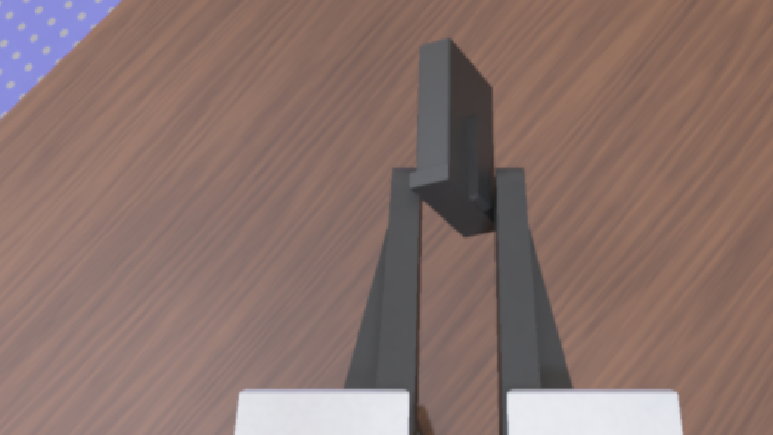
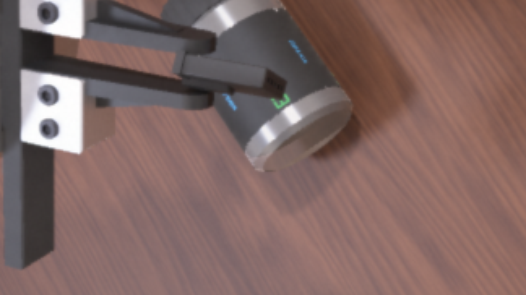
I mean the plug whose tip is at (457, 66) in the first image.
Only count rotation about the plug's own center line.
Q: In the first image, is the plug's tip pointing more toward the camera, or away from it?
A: Away

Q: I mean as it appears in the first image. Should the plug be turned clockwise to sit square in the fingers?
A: Yes

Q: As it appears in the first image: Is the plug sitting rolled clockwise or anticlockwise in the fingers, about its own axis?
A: Anticlockwise
